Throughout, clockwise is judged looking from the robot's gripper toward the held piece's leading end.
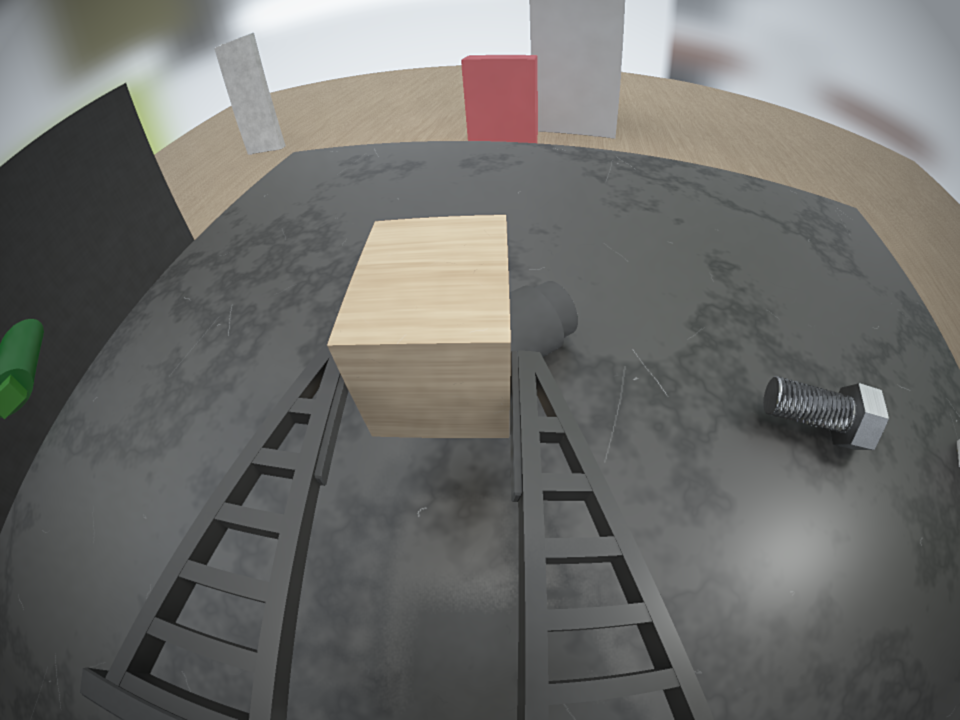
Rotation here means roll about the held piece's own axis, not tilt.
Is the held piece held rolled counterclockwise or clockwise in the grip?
counterclockwise

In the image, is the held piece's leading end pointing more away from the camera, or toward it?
away
